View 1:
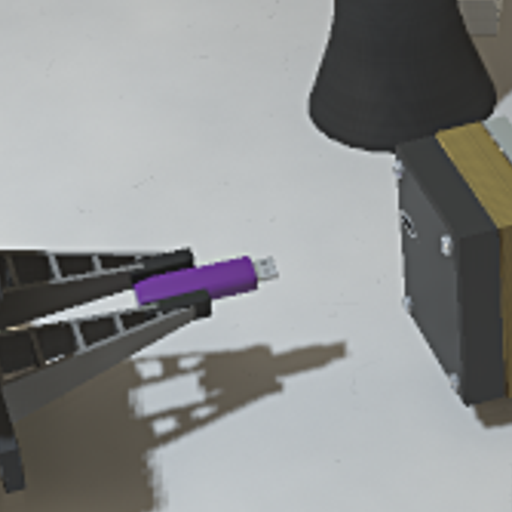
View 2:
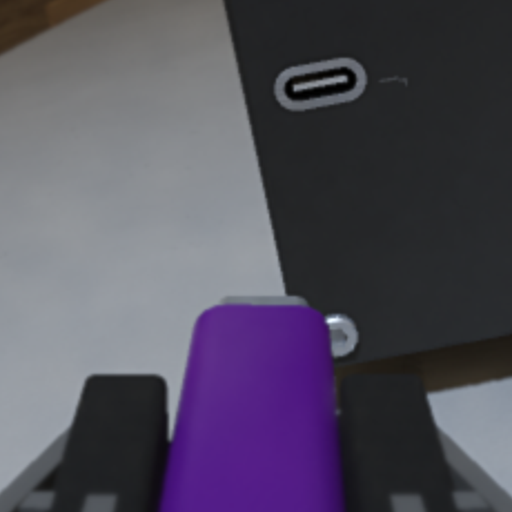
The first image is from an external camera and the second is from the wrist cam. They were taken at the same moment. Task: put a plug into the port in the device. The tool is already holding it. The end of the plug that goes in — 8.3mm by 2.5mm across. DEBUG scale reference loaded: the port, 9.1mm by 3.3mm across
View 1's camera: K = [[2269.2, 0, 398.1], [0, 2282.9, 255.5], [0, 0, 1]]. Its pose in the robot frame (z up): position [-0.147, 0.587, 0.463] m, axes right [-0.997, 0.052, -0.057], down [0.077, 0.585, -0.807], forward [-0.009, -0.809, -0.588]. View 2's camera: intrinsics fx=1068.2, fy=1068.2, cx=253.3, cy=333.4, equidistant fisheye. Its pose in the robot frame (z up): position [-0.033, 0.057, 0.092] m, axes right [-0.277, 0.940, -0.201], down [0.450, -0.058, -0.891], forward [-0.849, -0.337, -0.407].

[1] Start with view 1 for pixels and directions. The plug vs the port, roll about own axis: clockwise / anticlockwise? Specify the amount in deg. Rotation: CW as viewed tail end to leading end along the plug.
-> Clockwise, 12°
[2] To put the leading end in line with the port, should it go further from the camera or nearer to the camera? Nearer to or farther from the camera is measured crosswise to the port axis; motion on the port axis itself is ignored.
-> Nearer
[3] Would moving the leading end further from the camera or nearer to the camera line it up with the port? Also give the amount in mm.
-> Nearer, 14.2 mm
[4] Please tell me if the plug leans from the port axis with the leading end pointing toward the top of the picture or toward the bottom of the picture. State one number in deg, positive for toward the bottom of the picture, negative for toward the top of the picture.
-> 1
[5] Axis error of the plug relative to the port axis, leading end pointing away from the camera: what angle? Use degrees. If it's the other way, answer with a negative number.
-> -1
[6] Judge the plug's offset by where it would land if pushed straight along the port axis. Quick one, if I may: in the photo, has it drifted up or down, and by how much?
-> Down, 2.9 mm
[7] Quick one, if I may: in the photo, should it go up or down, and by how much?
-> Up, 2.9 mm
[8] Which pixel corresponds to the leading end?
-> [275, 267]
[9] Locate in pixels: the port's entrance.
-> [408, 224]
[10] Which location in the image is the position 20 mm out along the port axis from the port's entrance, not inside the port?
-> [346, 240]
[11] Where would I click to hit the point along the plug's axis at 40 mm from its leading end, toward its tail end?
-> [147, 296]
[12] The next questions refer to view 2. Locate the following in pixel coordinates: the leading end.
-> [263, 307]
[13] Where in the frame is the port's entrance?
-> [320, 84]
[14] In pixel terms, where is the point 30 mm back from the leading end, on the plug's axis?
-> [253, 486]
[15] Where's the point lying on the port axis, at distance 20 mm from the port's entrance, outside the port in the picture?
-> [331, 121]
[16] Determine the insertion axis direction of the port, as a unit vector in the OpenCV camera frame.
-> [0.00, -0.42, 0.91]
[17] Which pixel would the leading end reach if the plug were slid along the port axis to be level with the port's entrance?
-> [260, 181]
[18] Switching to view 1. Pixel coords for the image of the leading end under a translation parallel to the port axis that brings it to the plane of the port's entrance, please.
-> [400, 236]
